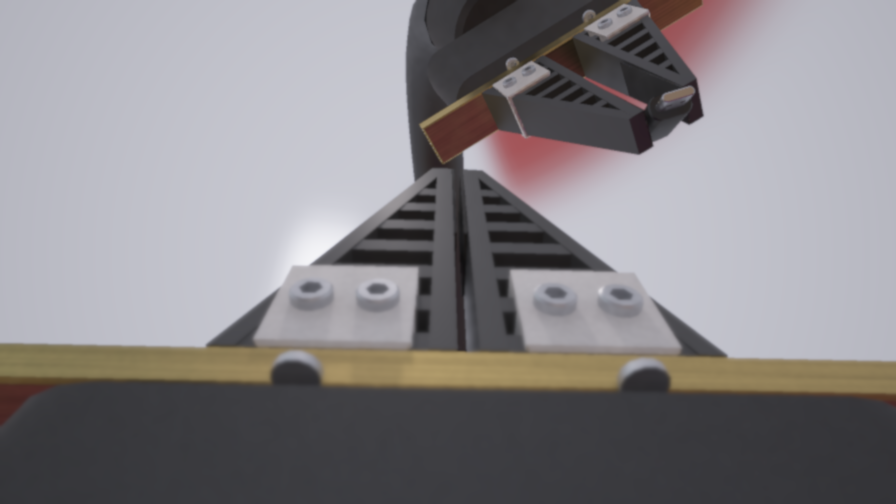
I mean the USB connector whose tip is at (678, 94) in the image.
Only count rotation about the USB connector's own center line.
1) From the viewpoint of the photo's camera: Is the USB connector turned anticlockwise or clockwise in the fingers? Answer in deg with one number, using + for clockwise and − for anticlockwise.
15
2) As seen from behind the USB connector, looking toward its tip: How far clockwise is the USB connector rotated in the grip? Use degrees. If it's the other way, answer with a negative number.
-15
